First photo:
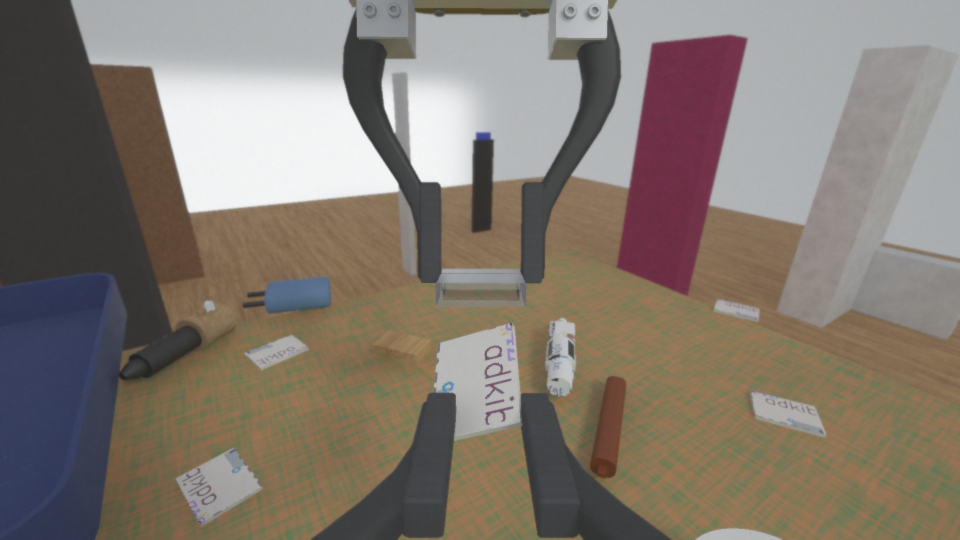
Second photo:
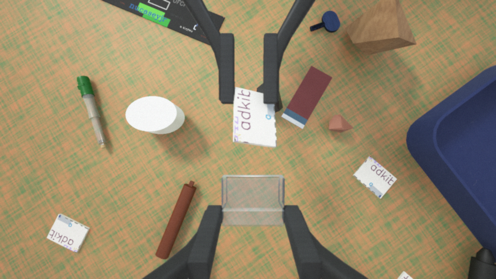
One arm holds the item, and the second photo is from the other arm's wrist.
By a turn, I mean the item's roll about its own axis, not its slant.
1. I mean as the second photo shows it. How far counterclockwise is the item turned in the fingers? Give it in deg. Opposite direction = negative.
-22
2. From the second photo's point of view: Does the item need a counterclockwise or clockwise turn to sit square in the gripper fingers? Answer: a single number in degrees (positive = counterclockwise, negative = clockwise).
22
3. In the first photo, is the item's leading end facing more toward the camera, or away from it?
away
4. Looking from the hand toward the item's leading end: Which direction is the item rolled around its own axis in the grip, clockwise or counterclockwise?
counterclockwise
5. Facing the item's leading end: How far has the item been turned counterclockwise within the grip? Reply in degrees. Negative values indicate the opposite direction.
-22
